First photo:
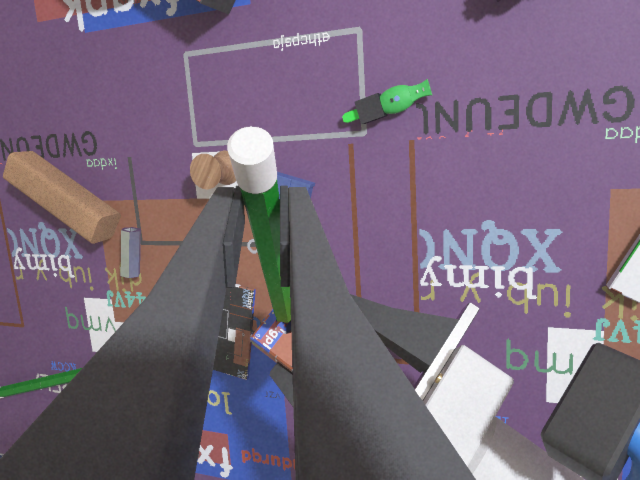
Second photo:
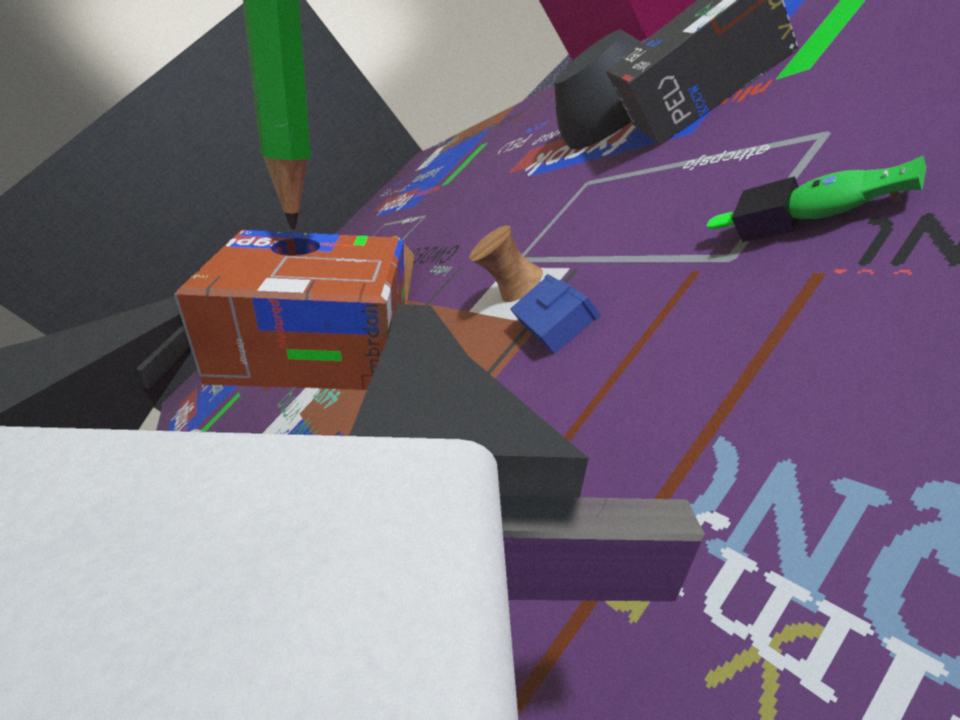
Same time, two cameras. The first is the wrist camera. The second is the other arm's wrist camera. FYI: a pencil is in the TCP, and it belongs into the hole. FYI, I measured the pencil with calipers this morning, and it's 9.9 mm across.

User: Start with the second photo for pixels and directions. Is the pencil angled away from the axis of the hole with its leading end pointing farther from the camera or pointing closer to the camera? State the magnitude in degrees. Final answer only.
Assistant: 5 degrees closer

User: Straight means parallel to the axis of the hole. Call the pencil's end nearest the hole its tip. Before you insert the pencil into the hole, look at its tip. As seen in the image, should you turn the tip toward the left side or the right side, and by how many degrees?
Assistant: The right side, 3 degrees

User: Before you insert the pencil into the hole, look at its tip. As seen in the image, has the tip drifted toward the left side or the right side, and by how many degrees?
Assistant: The left side, 3 degrees
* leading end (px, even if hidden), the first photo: (286,321)
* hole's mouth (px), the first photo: (286,323)
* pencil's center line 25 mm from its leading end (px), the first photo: (282,305)
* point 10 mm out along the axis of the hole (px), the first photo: (286,318)
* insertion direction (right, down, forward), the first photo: [-0.05, 0.36, 0.93]
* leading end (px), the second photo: (293,228)
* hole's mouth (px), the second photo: (295,246)
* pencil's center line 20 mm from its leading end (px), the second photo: (283,126)
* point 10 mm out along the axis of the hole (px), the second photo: (288,200)
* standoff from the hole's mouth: 4 mm
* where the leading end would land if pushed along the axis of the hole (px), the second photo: (295,246)
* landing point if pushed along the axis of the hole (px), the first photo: (286,323)
